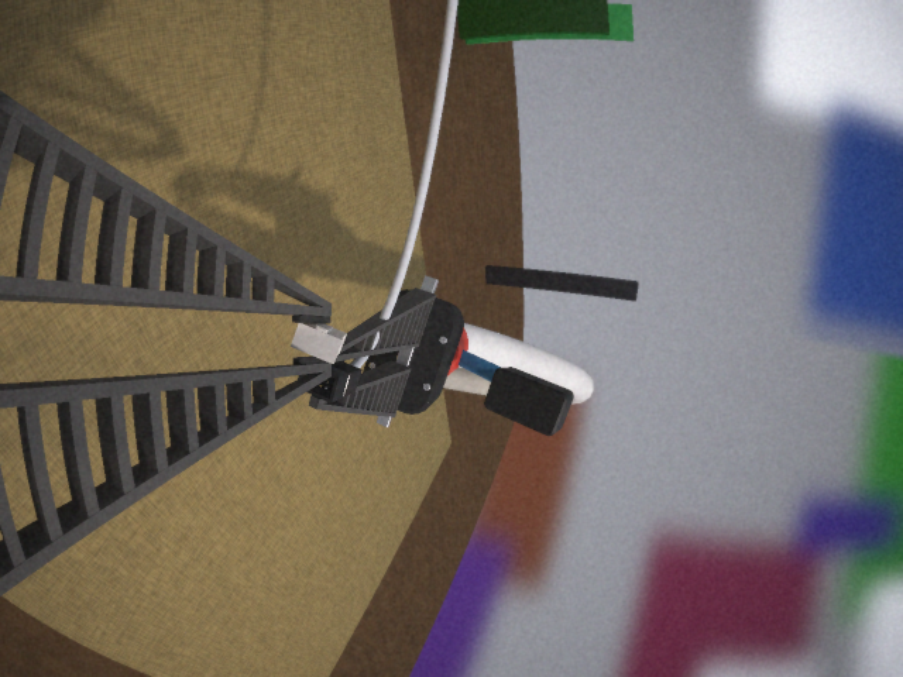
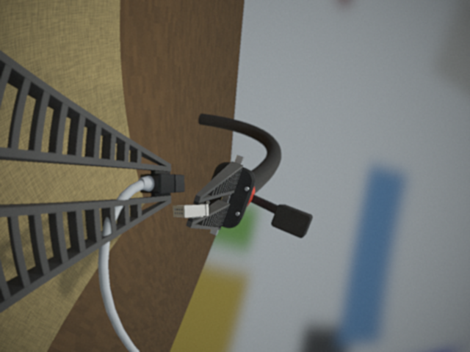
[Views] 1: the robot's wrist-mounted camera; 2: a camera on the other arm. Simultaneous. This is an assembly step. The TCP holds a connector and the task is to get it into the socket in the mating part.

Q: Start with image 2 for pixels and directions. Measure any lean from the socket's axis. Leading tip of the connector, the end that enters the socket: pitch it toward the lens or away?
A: Toward the lens
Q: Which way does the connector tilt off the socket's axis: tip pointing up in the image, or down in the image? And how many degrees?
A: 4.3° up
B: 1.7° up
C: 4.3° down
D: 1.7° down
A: A
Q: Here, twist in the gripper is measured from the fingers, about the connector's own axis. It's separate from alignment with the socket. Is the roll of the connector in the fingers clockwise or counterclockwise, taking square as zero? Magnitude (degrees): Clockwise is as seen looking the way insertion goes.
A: 22.3° clockwise
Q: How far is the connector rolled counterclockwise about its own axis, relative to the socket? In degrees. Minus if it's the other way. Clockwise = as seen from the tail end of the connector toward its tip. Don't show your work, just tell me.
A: -3.4
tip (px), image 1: [326, 336]
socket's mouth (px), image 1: [316, 382]
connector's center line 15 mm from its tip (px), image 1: [319, 341]
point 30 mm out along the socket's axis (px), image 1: [272, 396]
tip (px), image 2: [178, 211]
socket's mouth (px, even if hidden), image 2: [174, 183]
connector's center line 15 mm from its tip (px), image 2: [195, 210]
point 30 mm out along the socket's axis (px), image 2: [197, 183]
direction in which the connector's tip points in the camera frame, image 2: [-0.61, -0.06, -0.79]
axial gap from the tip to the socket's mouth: 3.7 mm
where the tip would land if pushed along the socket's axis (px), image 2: [175, 212]
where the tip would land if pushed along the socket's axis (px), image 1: [331, 335]
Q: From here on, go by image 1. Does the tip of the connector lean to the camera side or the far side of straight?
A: It leans to the far side, by 16.5°.
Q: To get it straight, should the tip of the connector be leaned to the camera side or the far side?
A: Lean it 16.5° to the camera side.
